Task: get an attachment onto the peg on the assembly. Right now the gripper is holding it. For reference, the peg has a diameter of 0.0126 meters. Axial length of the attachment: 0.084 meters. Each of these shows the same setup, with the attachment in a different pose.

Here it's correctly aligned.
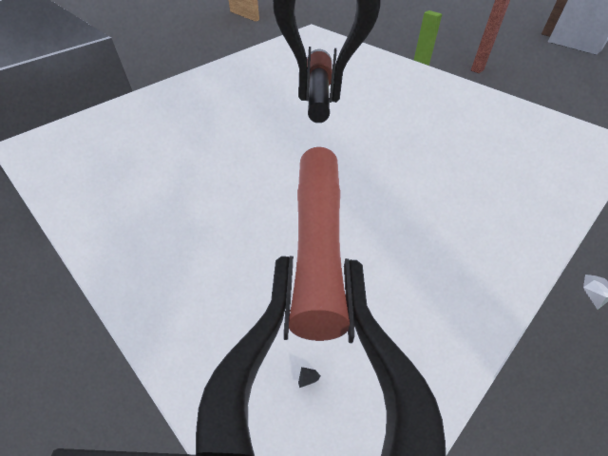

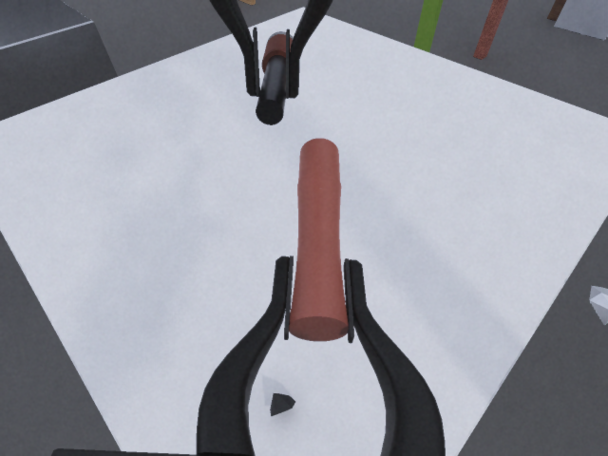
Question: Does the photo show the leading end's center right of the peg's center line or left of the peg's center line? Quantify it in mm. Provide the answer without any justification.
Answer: right, 24 mm
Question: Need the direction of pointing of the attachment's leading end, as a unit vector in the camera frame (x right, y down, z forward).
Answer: [0.03, -0.77, 0.64]

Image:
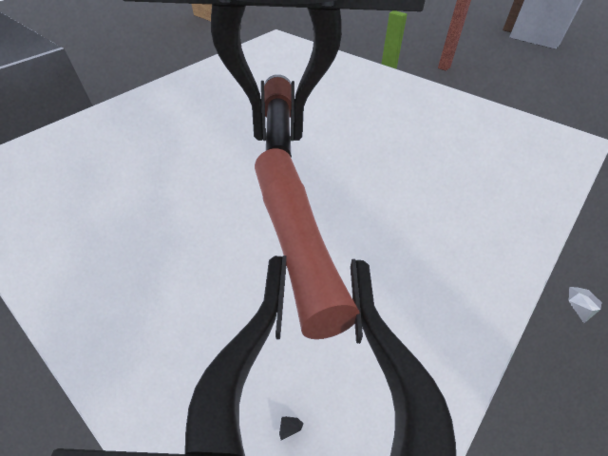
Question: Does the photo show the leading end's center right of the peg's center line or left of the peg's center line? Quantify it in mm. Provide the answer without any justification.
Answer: left, 2 mm
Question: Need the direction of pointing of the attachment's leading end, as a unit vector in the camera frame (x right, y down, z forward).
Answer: [-0.26, -0.69, 0.68]

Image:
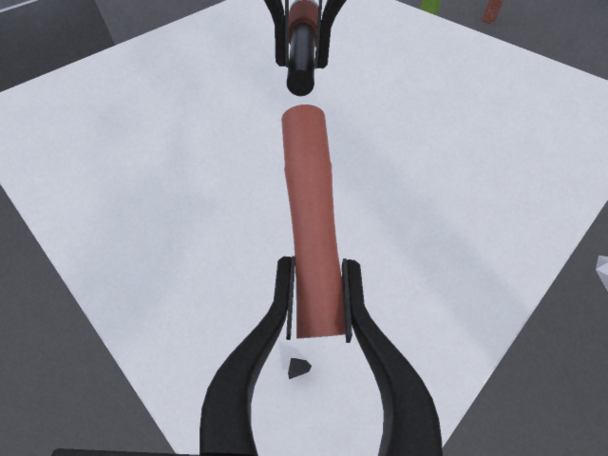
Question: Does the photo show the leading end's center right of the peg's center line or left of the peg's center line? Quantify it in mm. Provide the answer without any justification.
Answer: right, 2 mm
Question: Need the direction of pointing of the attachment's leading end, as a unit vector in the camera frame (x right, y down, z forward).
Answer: [-0.08, -0.94, 0.32]

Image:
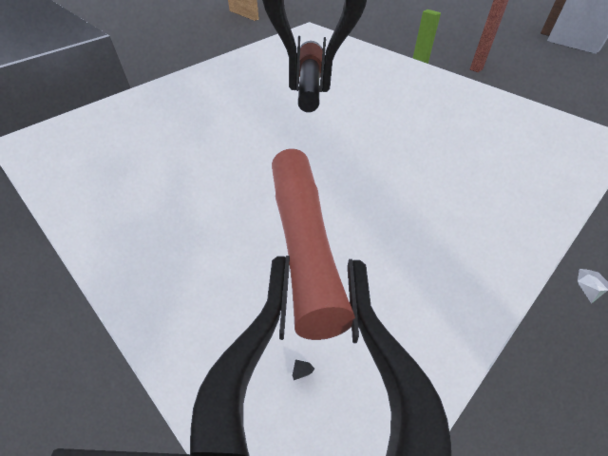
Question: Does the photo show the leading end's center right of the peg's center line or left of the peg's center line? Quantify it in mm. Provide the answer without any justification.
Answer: left, 7 mm
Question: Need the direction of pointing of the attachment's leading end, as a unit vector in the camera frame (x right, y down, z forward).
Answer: [-0.15, -0.69, 0.70]
